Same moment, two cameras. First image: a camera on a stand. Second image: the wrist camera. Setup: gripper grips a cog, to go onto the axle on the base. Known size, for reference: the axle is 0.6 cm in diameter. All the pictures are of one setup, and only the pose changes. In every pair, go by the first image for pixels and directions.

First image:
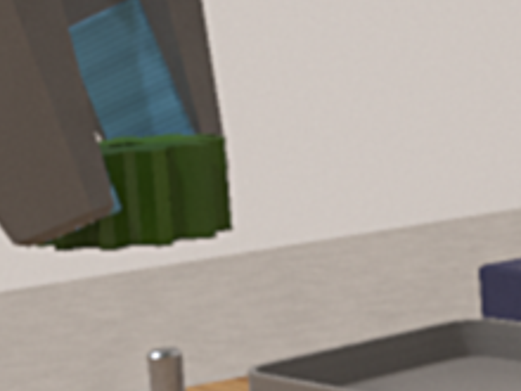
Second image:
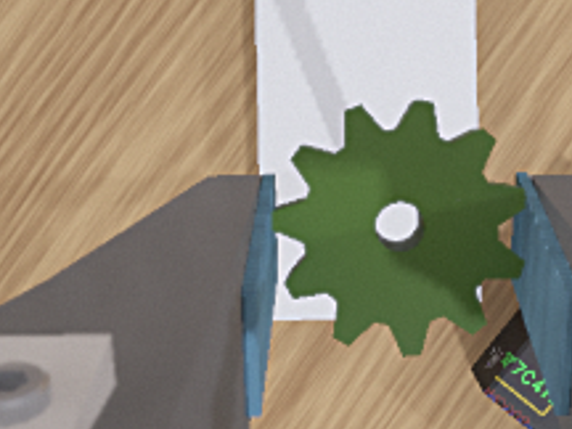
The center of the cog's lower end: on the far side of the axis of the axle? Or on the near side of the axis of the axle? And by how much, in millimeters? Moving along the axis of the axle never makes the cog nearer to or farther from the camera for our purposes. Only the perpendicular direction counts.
2.1 mm to the near side
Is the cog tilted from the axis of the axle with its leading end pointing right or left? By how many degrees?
0°
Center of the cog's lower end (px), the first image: (133, 236)

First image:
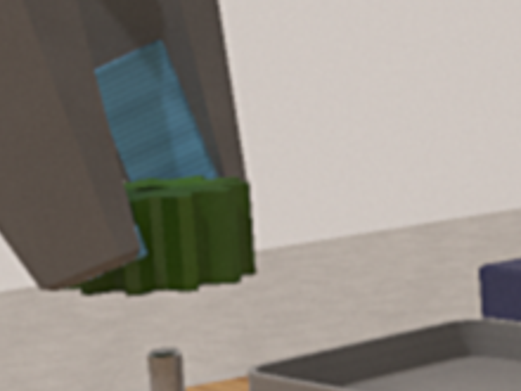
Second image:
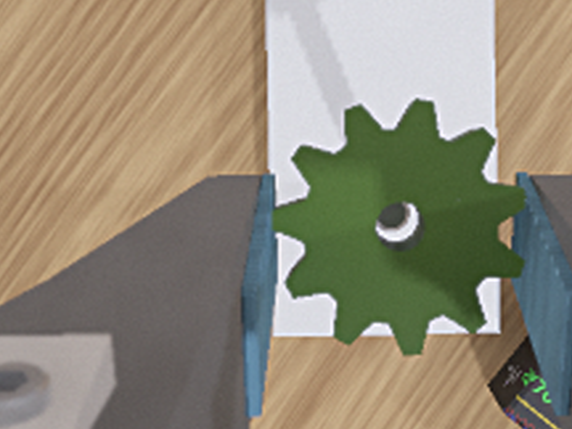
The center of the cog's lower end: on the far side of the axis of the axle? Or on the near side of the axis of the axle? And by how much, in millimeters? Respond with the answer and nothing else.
0.1 mm to the near side
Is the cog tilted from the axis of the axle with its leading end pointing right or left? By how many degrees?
1° left
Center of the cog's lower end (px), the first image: (158, 279)

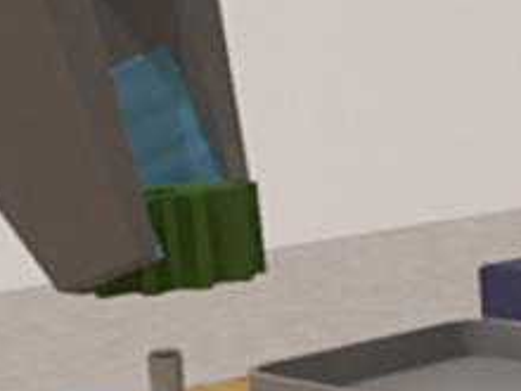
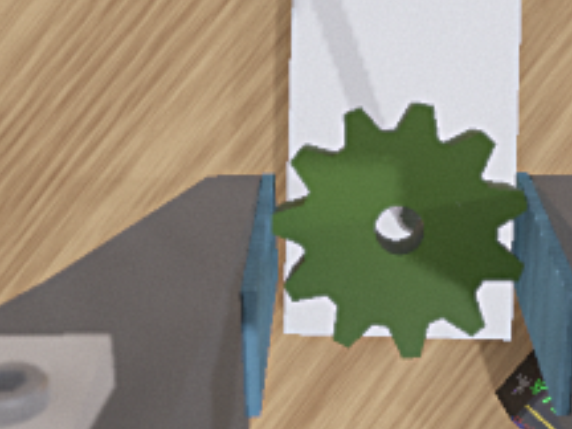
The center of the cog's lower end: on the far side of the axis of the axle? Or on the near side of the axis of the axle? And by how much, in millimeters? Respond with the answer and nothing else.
3.1 mm to the far side
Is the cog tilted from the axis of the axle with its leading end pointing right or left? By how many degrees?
1° right
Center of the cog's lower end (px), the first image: (169, 281)

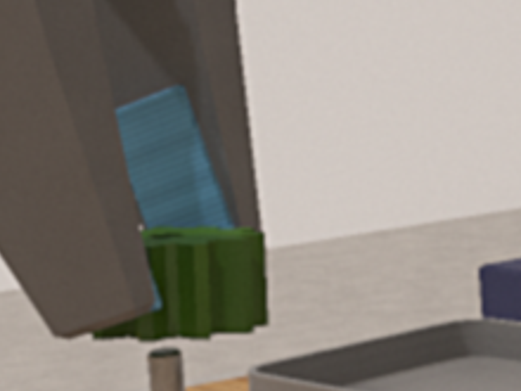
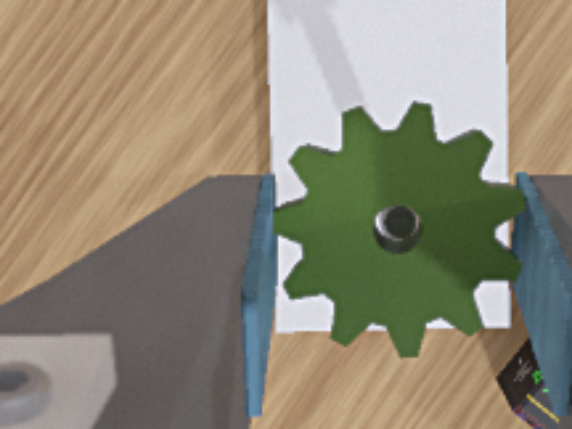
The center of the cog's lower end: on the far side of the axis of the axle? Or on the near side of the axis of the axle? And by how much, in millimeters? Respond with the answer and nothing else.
0.0 mm
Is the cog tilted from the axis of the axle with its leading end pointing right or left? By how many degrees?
3° left
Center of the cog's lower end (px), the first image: (170, 327)

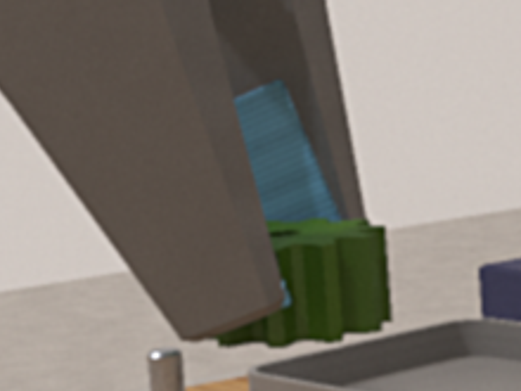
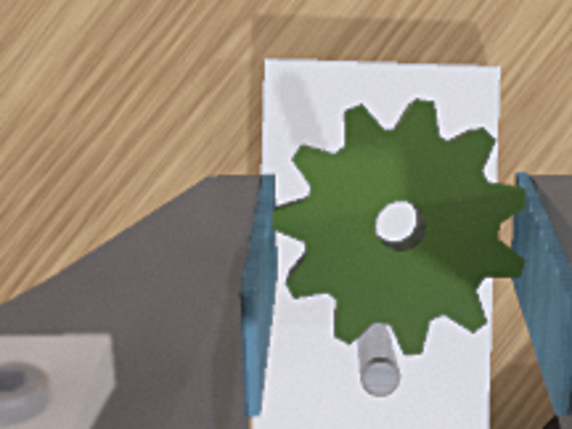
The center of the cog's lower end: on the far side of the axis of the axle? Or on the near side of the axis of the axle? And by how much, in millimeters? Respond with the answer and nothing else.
10.9 mm to the near side
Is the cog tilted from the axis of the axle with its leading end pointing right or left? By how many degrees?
0°
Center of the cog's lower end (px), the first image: (290, 327)
